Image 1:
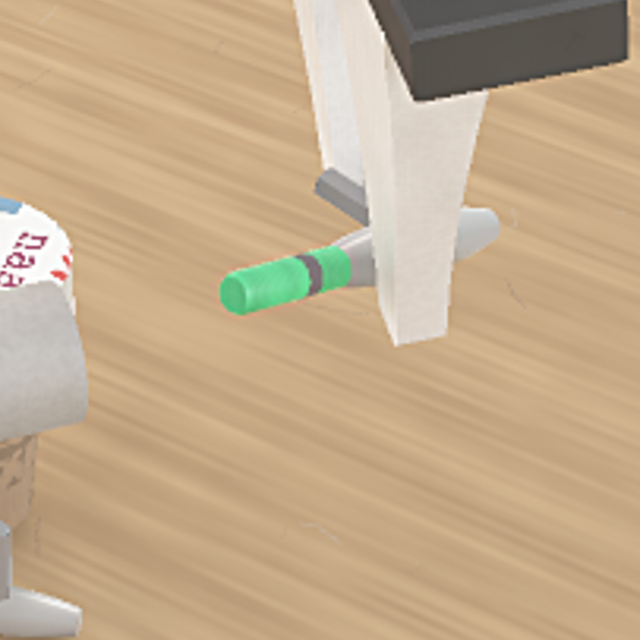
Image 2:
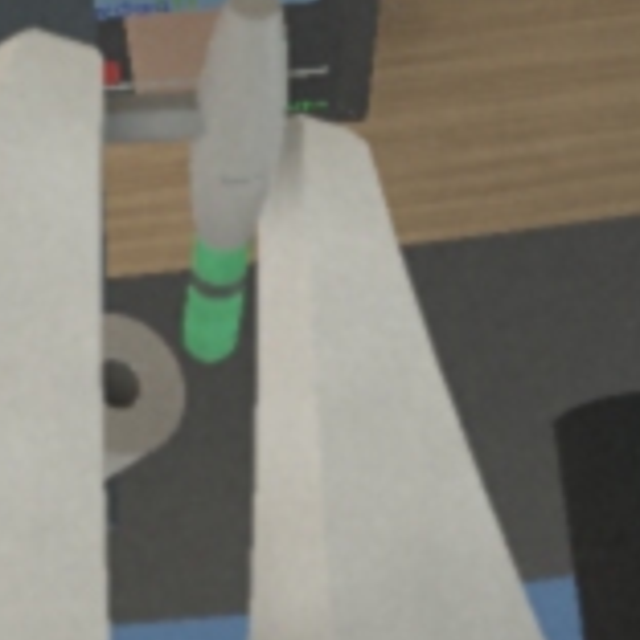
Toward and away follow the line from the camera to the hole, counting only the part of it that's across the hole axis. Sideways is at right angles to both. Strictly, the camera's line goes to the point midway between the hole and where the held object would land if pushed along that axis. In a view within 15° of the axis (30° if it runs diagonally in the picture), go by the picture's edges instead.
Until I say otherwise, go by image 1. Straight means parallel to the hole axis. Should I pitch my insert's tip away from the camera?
Yes.

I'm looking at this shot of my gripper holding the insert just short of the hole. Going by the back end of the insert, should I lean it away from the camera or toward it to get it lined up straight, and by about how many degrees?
Toward the camera, 27.1°

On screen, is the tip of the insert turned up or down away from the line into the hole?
down

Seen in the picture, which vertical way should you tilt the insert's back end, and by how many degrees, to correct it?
Down, 2.2°

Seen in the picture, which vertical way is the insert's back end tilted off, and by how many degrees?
Up, 2.2°

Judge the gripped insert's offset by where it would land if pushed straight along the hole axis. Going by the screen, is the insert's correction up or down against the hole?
The correction is down on the screen.

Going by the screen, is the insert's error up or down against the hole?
The error is up on the screen.

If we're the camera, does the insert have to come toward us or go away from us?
away from us

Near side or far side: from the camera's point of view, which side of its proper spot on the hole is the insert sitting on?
Near side

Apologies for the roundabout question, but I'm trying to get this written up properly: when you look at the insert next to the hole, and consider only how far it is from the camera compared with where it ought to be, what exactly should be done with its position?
Move it farther from the camera
